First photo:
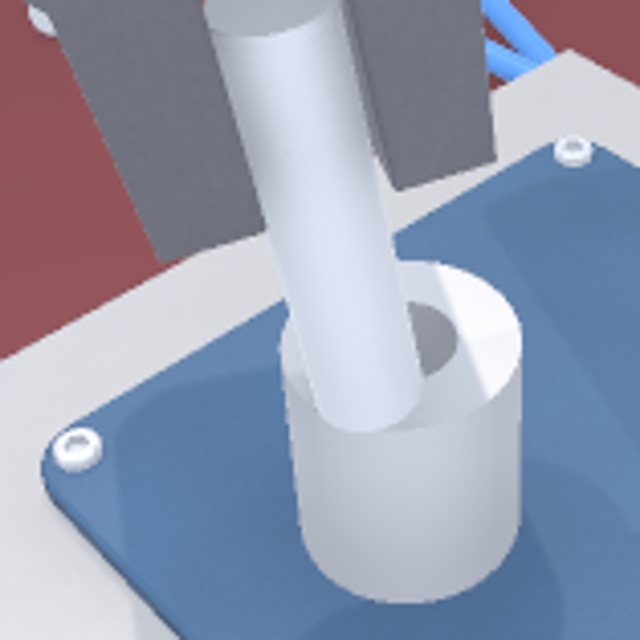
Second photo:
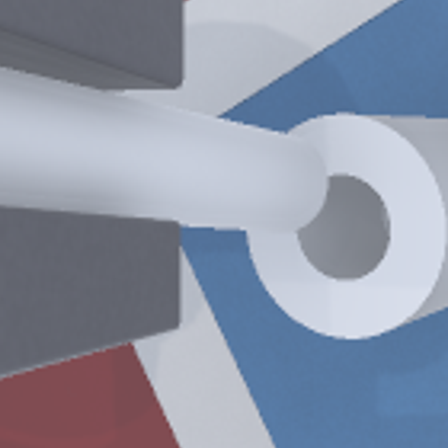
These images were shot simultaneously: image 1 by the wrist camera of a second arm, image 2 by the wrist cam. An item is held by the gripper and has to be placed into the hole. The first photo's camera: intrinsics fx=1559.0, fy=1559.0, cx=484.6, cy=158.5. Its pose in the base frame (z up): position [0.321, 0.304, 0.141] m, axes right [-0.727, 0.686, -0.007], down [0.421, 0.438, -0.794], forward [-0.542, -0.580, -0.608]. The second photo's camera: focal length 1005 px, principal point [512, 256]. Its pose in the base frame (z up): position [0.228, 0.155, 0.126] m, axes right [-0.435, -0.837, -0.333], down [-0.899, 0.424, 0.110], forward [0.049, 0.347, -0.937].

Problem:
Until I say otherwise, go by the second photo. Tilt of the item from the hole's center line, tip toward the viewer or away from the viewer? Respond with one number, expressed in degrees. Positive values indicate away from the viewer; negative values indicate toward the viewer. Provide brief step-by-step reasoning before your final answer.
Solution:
If it were straight, the item would be seen about 32° from end-on
It's seen about 32° from end-on
Its tail end leans 32 - 32 = 0°
Final answer: 0

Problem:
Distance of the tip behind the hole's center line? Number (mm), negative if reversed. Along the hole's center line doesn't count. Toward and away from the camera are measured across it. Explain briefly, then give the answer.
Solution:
The second photo: tip at [284, 183], hole at [342, 227]
The first photo: tip at [369, 390], hole at [401, 340]
Let g be the gap along the axis, d the offset away from the second photo's camera, and s the offset downward in the second photo
s ≈ -5.8 mm
In the second photo it looks 5.6 mm out along the axis: 0.49 g + 0.87 d + 0.04 s = 5.6
In the first photo it looks -4.9 mm out along the axis: 0.72 g - 0.66 d + 0.22 s = -4.9
Solving: g = 0.7 mm, d = 6.3 mm
Final answer: 6.3

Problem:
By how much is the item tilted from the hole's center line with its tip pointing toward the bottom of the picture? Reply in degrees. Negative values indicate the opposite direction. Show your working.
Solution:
Tip at [284, 183]
30 mm back along its center line: [99, 156]
If it were straight, that would be at [98, 198]
The difference has a component of 41.6 px toward the top of the picture
At about 11.48 px/mm, that's 41.6 / 11.48 = 3.6 mm
Its tail end leans asin(3.6 / 30) = 7° that way, so its tip points toward the bottom of the picture
Final answer: 7
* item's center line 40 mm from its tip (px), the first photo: [289, 77]
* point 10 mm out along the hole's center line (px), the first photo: [397, 270]
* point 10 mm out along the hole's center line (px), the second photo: [296, 235]
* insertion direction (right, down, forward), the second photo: [0.33, -0.11, 0.94]
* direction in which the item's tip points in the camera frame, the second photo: [0.33, 0.01, 0.95]
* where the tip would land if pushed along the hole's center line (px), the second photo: [288, 183]
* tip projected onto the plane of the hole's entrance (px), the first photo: [369, 395]
